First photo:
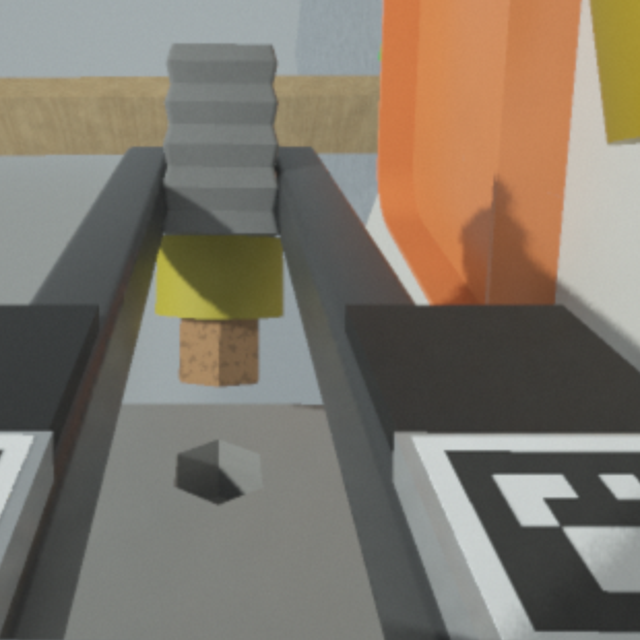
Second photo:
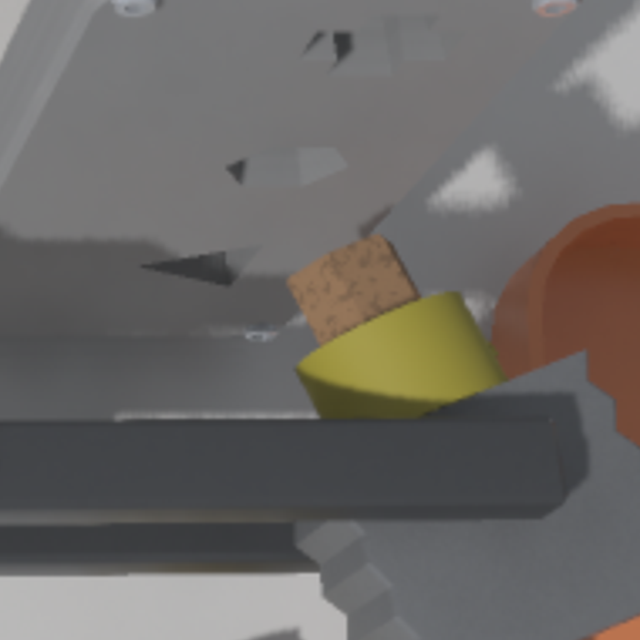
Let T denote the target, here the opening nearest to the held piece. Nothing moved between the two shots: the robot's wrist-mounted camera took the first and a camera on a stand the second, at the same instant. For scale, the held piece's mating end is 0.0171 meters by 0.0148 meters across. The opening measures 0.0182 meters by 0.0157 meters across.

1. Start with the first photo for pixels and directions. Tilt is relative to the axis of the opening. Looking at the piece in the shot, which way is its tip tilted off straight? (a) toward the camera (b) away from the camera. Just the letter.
a
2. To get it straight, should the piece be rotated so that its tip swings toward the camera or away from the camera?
Away from the camera
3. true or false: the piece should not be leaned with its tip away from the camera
false
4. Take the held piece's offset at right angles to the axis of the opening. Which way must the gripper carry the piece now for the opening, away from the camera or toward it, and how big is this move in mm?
Toward the camera, 5.5 mm.
